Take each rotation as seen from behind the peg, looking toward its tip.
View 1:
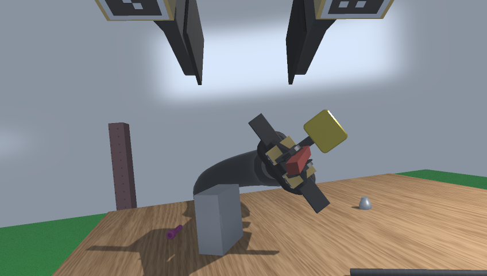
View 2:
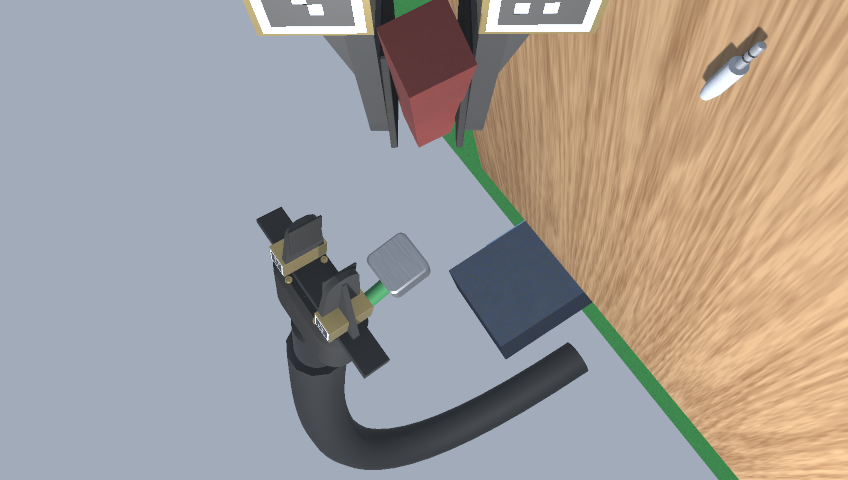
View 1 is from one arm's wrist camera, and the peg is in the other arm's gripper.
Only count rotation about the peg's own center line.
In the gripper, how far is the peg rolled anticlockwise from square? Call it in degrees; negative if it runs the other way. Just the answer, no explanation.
25

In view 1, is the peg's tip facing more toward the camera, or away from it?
toward
